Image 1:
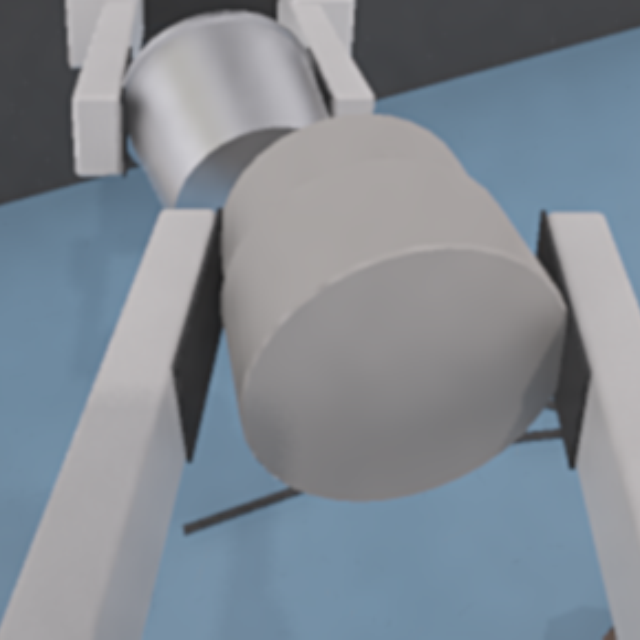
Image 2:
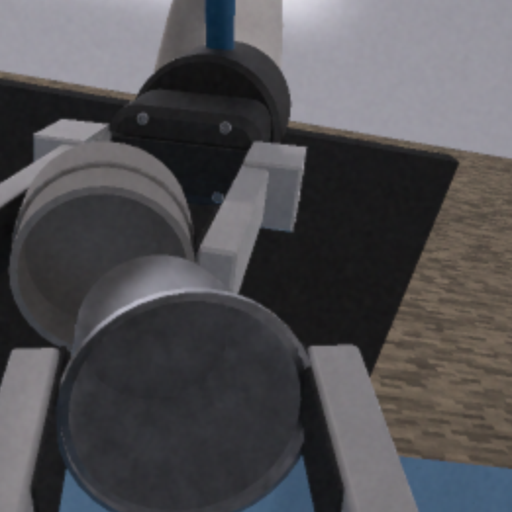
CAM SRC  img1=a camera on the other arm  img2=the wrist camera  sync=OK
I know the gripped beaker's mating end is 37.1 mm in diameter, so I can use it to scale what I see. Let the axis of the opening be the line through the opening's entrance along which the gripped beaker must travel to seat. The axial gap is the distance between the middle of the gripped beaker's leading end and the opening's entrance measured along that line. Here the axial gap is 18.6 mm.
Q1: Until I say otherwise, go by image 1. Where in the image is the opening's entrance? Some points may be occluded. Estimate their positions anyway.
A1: [347, 226]
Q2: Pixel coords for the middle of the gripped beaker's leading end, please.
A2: [265, 203]
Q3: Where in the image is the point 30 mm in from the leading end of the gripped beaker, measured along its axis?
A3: [230, 124]
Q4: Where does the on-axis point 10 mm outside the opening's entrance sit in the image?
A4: [335, 196]
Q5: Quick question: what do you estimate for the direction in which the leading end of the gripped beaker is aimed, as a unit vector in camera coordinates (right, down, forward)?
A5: [0.35, 0.52, -0.78]
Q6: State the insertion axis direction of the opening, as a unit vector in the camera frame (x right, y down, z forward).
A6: [0.25, 0.47, -0.85]
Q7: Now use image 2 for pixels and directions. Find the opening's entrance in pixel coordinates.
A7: [102, 275]
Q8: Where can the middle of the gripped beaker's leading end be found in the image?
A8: [155, 330]
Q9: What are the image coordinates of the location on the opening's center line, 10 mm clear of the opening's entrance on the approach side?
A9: [102, 291]
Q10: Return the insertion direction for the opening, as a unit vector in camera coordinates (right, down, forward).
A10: [-0.01, -0.37, 0.93]
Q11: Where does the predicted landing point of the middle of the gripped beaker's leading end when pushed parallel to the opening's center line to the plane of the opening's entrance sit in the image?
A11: [151, 296]
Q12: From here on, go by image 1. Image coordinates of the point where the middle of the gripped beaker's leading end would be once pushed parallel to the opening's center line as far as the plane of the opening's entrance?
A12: [281, 259]
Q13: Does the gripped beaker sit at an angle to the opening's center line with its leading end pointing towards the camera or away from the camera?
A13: away
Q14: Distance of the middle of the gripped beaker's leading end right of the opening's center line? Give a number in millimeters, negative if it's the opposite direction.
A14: -13.6
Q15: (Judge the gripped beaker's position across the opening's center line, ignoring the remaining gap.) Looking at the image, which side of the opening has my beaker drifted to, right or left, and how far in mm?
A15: Left, 13.6 mm
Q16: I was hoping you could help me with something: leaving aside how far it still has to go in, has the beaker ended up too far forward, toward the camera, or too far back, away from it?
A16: back
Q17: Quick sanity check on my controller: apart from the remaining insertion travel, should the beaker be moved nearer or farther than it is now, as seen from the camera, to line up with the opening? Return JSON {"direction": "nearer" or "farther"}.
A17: {"direction": "nearer"}
